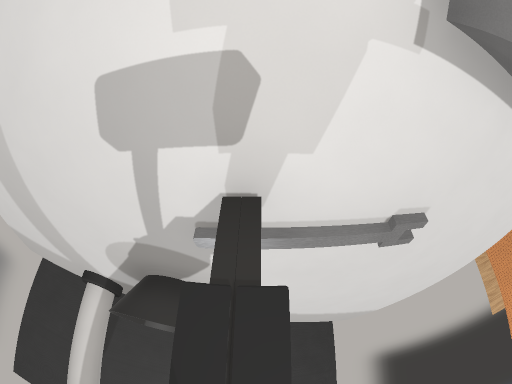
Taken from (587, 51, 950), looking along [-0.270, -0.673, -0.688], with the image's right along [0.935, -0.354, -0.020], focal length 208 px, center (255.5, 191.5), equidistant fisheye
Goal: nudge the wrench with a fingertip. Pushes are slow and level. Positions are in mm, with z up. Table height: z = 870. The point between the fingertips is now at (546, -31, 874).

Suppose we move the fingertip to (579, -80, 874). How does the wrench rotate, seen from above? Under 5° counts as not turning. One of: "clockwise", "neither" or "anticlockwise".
anticlockwise

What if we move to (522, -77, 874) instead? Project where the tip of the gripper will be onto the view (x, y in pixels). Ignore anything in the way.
(237, 248)

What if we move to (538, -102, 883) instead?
(267, 268)

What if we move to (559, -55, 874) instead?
(275, 225)

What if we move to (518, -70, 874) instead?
(228, 245)

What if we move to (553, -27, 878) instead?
(250, 205)
